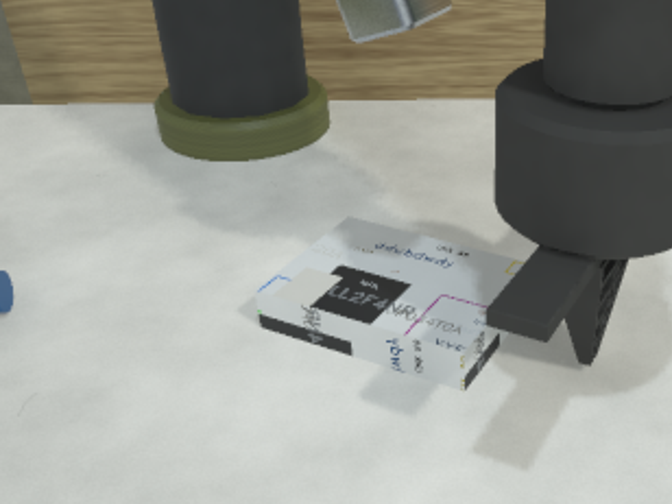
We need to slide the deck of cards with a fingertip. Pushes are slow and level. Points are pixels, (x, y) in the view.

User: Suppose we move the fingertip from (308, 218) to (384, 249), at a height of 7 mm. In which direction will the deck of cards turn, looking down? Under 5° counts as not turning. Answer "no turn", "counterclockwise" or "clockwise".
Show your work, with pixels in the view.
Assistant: In the view, it goes mostly right.
The center of mass is at (401, 295).
The push's line passes above the center of mass.
Pushing right, above the center of mass, turns it clockwise.
Answer: clockwise
